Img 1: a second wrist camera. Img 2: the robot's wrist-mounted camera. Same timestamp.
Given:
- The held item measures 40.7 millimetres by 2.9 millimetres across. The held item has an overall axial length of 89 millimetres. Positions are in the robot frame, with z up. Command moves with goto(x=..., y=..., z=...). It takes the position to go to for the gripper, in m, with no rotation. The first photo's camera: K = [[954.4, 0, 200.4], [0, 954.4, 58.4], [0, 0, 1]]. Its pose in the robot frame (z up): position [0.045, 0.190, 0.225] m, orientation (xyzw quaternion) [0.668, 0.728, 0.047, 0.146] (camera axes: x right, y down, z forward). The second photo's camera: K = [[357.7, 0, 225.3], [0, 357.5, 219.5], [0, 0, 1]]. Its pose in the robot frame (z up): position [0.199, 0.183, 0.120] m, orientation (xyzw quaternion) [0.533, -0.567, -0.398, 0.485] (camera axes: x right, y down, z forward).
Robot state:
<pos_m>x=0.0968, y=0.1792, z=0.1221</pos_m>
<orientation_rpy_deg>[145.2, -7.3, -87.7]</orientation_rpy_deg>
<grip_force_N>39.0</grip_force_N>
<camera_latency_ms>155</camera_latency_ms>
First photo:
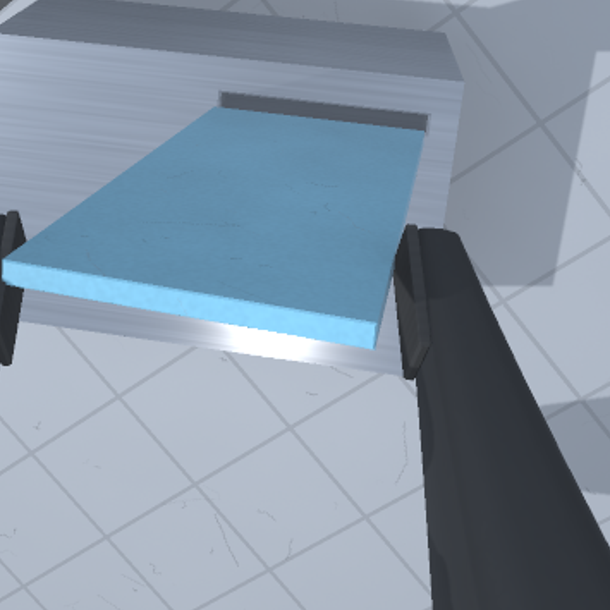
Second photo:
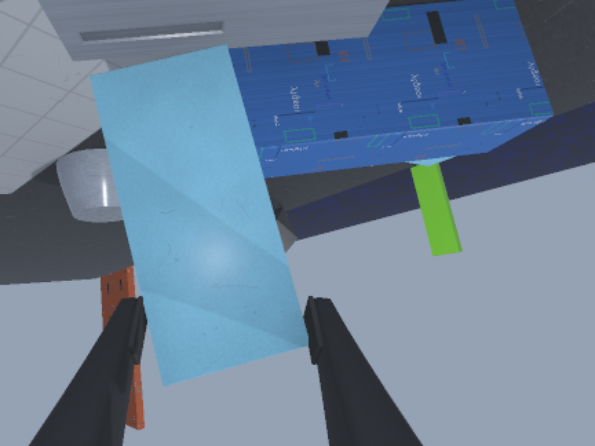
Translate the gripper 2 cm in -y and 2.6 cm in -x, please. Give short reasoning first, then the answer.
Now at x=0.0968, y=0.1792, z=0.1221
Move by x=-0.0260, y=-0.0200, z=0.0000
x: 0.0968 - 0.0260 = 0.0708
y: 0.1792 - 0.0200 = 0.1592
z: 0.1221 + 0.0000 = 0.1221
Answer: goto(x=0.0708, y=0.1592, z=0.1221)
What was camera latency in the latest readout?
155 ms
